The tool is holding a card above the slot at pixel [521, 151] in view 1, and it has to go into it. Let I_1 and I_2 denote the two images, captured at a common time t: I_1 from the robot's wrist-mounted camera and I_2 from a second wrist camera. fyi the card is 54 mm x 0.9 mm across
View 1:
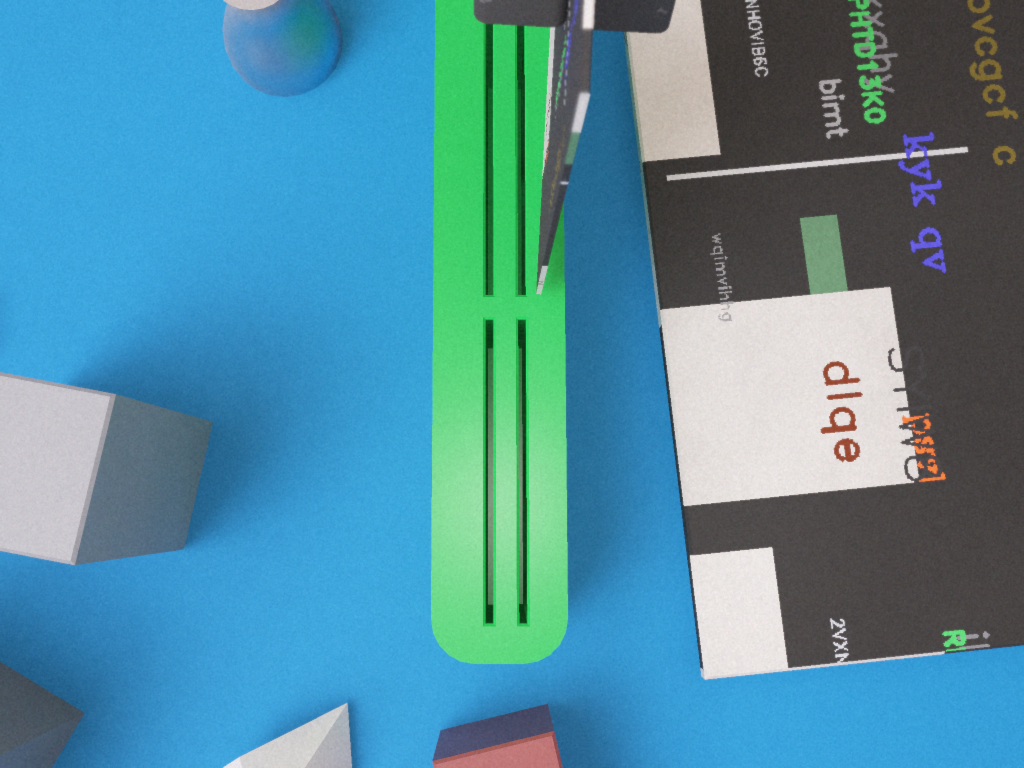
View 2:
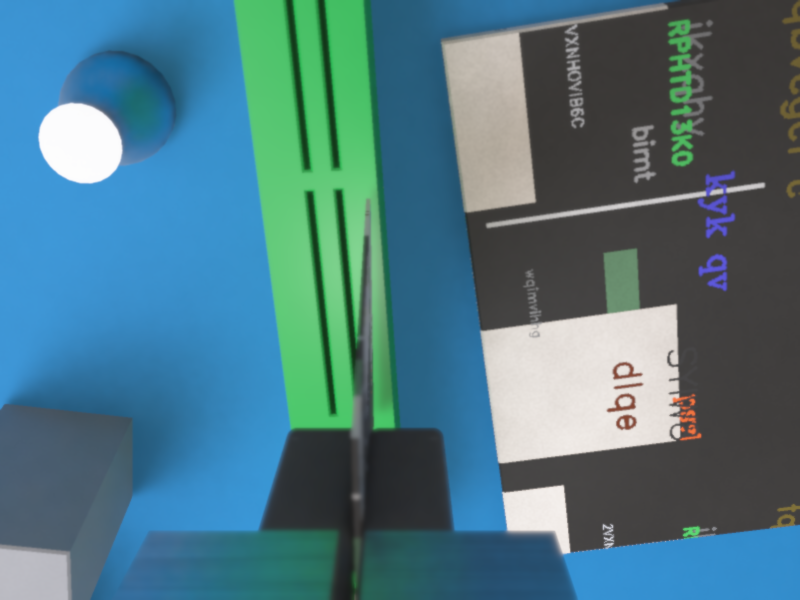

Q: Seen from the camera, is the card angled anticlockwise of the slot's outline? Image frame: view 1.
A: No
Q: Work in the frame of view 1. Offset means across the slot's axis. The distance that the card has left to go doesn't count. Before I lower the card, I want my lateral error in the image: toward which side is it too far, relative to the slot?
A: The right.
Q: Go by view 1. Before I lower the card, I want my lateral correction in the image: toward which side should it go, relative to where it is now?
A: The left.
